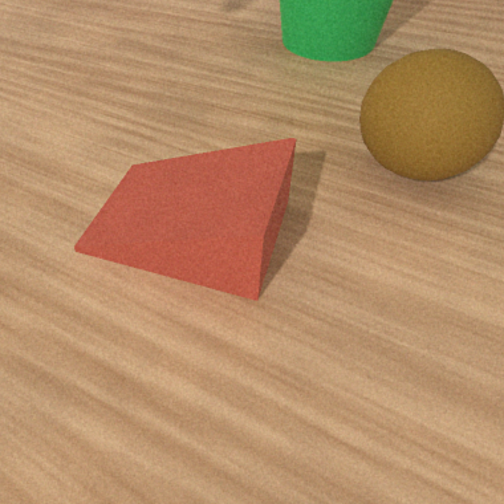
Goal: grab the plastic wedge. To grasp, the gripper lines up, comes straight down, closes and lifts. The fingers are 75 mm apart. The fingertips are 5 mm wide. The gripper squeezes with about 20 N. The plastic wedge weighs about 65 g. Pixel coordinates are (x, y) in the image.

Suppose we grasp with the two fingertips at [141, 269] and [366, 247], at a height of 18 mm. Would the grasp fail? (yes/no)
yes
